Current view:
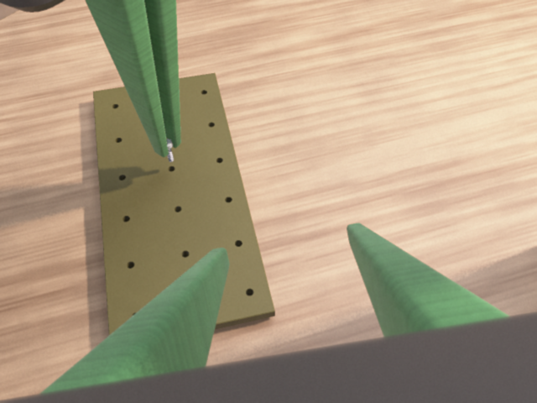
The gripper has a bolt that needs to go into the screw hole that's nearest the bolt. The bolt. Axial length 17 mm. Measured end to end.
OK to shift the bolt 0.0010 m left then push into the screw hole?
Yes. It's already straight, so go ahead.
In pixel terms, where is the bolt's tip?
[171, 160]
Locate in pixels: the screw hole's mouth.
[171, 168]
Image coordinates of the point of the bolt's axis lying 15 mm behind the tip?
[167, 144]
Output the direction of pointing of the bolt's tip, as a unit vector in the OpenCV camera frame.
[-0.01, 0.54, 0.84]
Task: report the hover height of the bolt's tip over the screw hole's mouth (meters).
0.0080 m
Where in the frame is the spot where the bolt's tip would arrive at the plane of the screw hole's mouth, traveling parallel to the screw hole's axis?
[173, 168]
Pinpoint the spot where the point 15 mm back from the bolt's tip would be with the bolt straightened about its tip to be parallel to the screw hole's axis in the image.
[167, 144]
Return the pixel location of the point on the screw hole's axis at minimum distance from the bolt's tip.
[169, 160]
